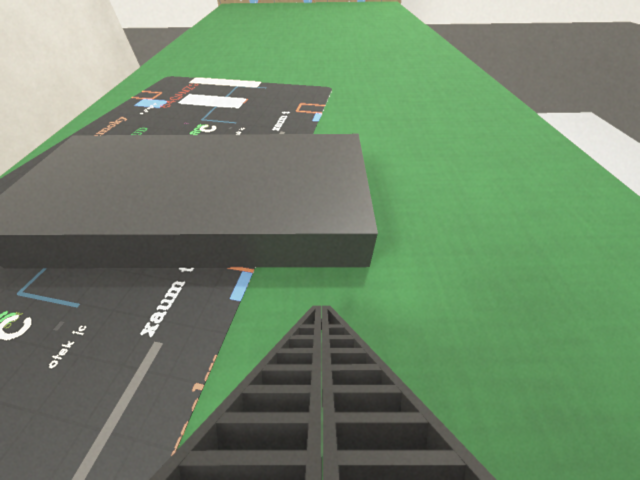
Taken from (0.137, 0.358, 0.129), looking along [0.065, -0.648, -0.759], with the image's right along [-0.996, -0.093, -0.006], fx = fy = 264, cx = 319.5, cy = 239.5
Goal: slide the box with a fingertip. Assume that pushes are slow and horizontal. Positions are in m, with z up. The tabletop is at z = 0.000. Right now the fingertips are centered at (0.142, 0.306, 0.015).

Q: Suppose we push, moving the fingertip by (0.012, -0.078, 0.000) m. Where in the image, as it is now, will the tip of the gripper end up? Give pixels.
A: (314, 201)

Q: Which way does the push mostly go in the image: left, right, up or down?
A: up

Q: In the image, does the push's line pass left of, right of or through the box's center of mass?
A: Right of it

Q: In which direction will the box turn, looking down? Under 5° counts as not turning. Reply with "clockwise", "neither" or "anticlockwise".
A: anticlockwise
